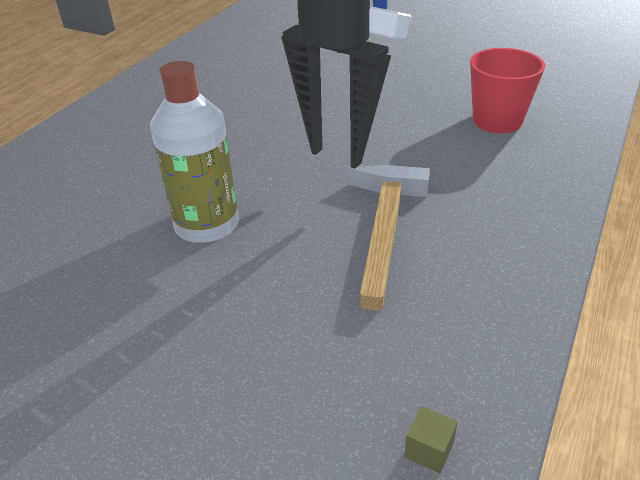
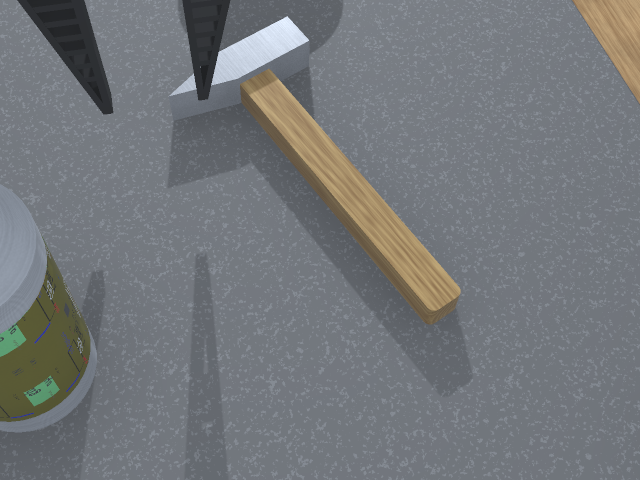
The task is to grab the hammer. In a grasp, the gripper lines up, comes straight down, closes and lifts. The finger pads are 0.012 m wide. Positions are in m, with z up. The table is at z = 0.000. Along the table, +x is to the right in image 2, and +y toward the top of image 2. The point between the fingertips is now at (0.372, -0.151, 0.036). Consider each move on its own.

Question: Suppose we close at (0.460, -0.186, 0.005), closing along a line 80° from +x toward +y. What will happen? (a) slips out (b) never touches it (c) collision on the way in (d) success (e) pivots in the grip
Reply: c

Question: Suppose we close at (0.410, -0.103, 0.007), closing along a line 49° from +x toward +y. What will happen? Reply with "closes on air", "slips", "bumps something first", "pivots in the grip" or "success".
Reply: bumps something first

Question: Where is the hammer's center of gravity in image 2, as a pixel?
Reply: (259, 81)

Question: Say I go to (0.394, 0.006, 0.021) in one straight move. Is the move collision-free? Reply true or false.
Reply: true

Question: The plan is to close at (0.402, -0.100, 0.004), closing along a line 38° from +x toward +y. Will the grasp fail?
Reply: Yes.

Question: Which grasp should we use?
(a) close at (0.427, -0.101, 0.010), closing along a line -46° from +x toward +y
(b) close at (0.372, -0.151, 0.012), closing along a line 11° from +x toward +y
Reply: (a)

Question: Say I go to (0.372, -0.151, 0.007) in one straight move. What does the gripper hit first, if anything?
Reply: Nothing
